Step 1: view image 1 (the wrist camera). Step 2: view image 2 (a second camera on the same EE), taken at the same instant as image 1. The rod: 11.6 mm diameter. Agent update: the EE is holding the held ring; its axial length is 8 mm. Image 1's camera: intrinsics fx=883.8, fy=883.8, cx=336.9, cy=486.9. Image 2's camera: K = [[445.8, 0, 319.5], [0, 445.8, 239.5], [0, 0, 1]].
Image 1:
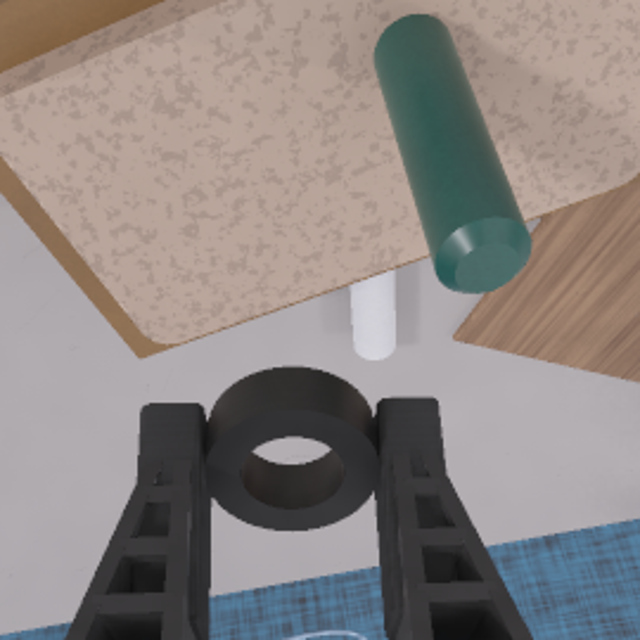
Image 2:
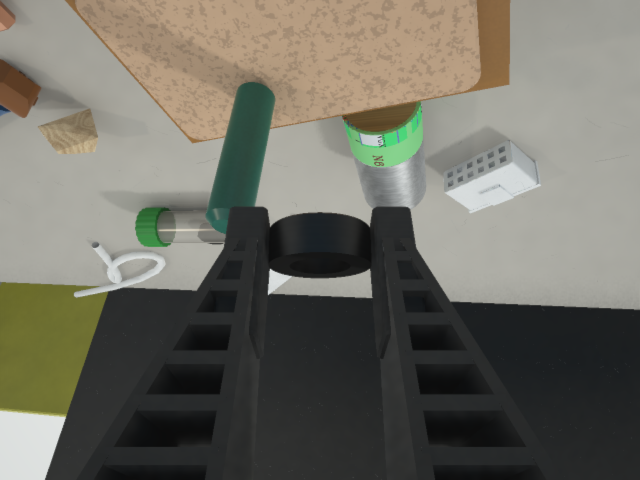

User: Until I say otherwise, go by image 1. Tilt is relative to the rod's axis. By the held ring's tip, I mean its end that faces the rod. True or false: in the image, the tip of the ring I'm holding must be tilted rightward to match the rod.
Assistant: False

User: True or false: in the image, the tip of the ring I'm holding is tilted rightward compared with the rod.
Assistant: True

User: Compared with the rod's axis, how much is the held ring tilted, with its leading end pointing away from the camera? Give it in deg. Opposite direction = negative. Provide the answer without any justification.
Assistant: +11

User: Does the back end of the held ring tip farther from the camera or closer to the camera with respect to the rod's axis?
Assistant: closer

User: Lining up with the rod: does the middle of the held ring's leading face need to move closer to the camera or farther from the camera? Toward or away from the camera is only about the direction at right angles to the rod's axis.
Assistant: closer

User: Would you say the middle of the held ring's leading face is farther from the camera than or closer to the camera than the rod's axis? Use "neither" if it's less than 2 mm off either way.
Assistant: farther

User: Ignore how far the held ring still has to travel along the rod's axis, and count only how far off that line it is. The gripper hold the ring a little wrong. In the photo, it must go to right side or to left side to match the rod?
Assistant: Right side
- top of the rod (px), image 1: (487, 269)
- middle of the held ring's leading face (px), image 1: (291, 429)
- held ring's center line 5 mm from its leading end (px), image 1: (292, 458)
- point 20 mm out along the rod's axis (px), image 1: (533, 403)
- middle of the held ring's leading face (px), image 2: (319, 230)
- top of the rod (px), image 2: (227, 227)
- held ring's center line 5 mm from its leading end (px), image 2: (319, 253)
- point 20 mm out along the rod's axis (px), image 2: (210, 303)
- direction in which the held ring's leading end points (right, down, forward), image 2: [0.00, -0.95, 0.31]
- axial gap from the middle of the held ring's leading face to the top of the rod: 7.7 mm
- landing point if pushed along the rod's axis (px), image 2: (323, 198)
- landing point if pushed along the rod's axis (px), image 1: (284, 381)
